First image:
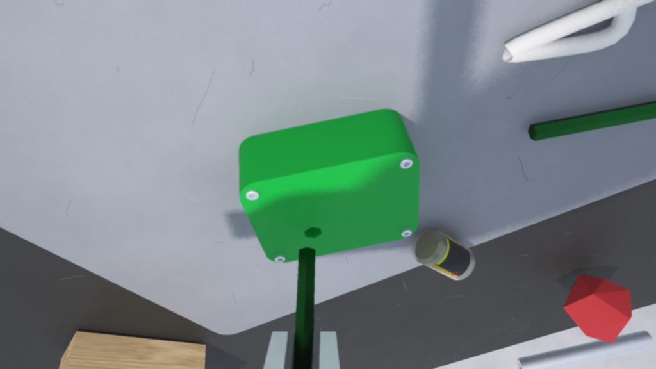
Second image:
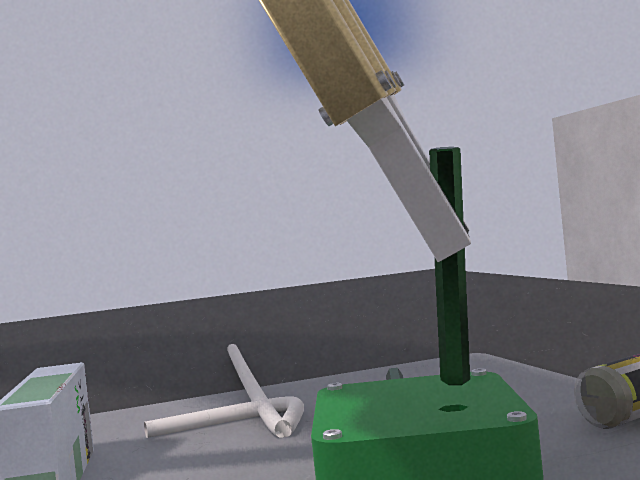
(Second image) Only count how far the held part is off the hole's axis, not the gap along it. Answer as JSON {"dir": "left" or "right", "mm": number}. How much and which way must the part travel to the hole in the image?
{"dir": "left", "mm": 1.2}

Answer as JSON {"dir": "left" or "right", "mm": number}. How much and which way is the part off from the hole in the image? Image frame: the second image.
{"dir": "right", "mm": 1.2}

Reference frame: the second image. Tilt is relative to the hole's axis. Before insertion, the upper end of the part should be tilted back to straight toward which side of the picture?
Left

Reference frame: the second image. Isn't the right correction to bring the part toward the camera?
No

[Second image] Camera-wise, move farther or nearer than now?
Farther

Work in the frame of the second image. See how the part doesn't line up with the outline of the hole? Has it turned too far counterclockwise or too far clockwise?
clockwise

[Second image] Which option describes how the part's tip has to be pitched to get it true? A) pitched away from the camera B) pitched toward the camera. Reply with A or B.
B

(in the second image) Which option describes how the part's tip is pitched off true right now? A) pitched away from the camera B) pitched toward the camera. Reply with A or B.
A

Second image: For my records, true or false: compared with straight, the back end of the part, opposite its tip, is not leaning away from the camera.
True
